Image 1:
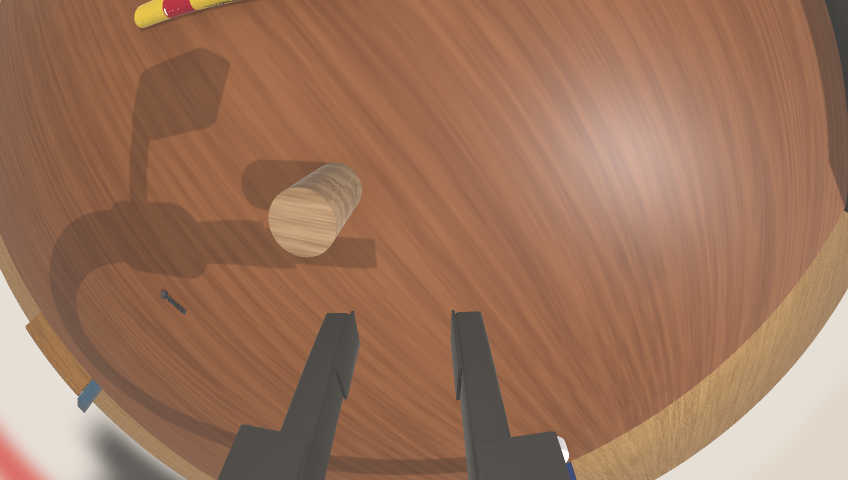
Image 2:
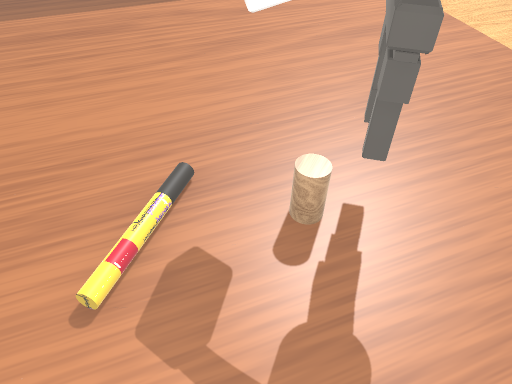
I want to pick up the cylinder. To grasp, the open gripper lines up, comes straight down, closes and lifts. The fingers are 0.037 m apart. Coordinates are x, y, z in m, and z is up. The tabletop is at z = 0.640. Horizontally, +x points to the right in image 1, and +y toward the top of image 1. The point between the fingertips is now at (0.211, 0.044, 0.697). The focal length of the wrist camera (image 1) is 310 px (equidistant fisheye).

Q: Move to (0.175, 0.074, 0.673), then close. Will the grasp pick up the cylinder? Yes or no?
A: Yes
